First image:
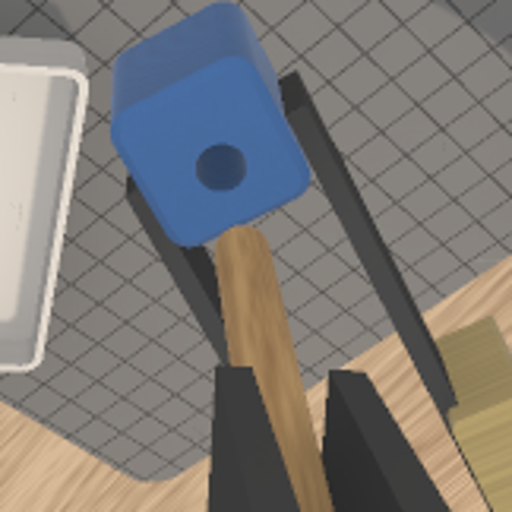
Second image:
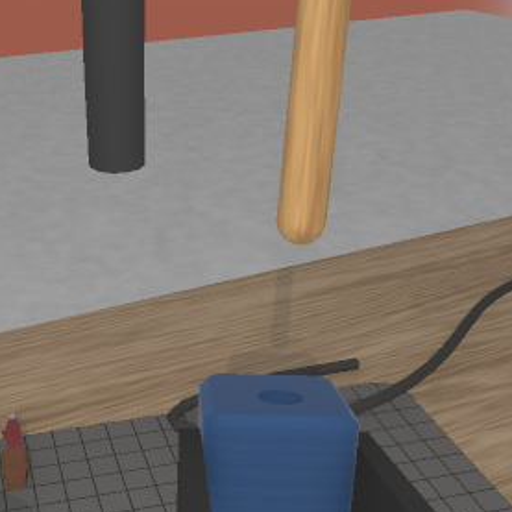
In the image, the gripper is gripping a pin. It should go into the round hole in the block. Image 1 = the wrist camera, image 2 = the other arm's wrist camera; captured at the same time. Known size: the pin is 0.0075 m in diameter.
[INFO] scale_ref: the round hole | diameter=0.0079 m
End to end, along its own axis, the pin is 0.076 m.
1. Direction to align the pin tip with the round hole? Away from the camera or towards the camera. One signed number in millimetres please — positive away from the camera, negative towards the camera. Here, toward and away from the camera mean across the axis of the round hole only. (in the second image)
1
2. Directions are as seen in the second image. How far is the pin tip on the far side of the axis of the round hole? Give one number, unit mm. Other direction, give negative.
-1
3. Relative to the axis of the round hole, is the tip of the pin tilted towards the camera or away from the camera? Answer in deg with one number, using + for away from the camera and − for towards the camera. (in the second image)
-3
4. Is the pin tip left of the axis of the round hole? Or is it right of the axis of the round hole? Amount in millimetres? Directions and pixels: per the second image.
right, 1 mm
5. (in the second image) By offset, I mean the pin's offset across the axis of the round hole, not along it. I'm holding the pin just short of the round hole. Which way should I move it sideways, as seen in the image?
Left.
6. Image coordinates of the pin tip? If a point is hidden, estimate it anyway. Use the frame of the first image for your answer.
[240, 242]
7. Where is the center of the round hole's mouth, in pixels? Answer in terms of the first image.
[221, 168]
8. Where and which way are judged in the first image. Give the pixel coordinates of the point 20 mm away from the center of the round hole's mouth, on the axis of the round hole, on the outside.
[228, 225]
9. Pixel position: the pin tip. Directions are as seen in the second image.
[298, 244]
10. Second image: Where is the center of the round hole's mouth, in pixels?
[280, 397]
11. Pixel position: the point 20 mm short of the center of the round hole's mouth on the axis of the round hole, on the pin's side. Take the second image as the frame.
[289, 275]
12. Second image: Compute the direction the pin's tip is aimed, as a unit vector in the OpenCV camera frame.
[-0.06, 0.97, 0.25]
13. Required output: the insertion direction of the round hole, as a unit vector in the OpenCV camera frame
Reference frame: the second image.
[-0.02, 0.95, 0.30]
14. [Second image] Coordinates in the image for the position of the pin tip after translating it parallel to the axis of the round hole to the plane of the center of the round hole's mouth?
[287, 398]
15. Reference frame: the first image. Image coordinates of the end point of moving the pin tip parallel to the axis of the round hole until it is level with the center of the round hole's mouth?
[229, 170]
